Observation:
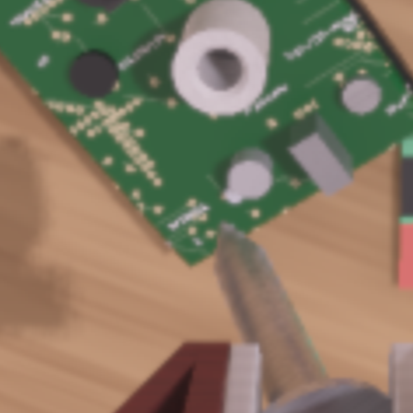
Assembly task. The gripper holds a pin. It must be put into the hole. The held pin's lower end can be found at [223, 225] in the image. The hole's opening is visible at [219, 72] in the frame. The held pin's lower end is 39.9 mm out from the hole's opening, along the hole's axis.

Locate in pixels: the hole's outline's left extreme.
[196, 68]
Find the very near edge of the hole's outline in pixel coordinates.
[223, 51]
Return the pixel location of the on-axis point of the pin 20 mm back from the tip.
[269, 328]
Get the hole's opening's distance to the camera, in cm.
14.5 cm
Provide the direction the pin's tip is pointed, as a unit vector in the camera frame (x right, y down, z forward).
[-0.26, -0.42, 0.87]
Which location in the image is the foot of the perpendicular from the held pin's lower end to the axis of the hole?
[187, 218]
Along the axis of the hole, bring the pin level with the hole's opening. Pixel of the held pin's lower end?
[246, 78]
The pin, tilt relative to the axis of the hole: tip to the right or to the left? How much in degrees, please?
16 degrees left
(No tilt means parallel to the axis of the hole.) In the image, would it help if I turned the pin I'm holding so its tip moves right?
Yes
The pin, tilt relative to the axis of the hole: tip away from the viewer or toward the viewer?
Away
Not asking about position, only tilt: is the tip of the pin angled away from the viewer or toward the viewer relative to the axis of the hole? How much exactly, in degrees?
6 degrees away
